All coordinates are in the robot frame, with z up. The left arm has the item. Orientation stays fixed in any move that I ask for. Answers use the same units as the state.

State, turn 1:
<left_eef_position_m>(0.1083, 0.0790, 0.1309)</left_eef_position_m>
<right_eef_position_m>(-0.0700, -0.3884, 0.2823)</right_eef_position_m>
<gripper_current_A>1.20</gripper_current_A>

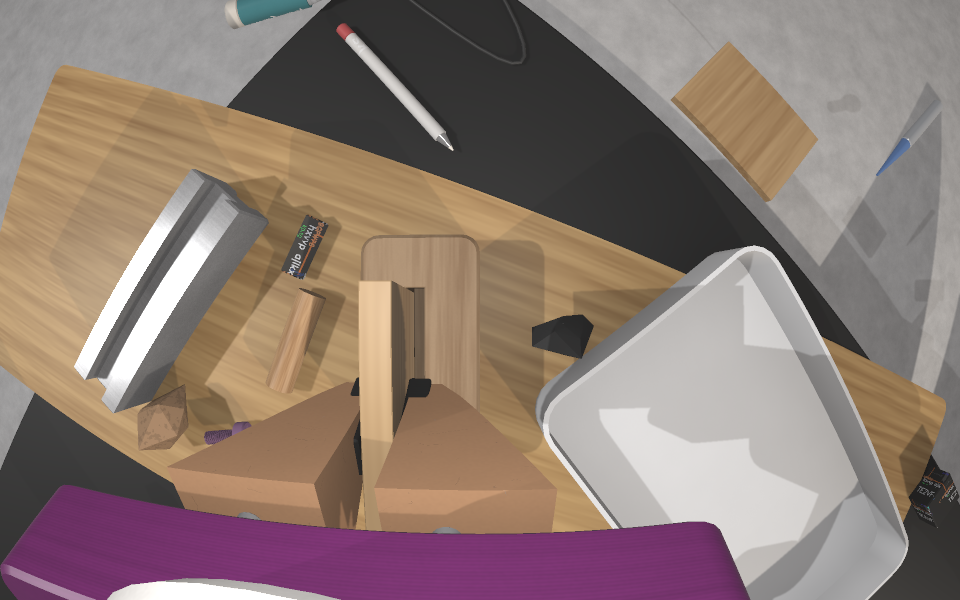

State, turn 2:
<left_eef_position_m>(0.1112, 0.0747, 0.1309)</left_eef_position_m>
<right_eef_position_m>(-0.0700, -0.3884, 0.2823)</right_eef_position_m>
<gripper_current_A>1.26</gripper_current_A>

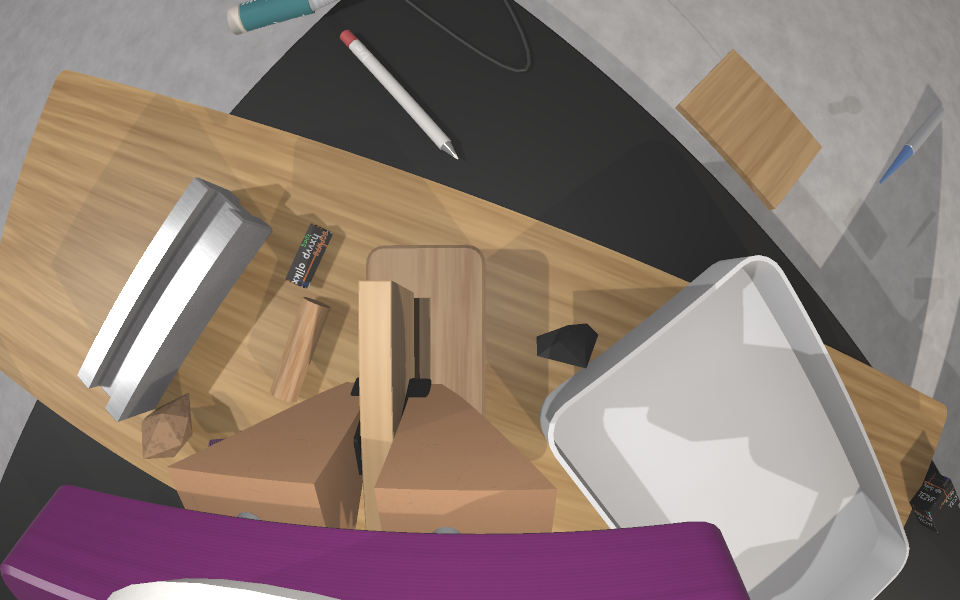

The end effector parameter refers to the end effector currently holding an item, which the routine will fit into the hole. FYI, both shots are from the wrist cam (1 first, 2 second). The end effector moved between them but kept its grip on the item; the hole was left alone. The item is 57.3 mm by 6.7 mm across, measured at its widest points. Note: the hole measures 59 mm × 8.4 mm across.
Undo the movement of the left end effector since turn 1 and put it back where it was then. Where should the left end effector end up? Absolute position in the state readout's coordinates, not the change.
(0.1083, 0.0790, 0.1309)

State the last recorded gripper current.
1.26 A

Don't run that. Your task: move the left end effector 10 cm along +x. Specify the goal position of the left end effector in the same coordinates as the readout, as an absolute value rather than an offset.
(0.2112, 0.0747, 0.1309)
